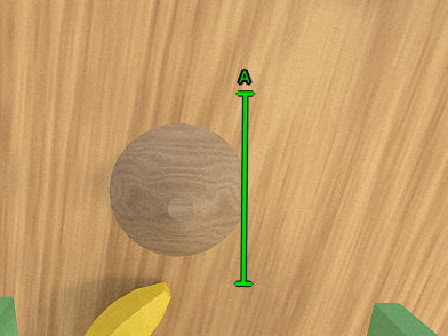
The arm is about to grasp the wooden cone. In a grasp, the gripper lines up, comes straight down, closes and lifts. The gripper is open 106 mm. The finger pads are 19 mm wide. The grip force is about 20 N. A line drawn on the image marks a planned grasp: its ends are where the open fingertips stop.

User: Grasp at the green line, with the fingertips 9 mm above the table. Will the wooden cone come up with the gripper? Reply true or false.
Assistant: false
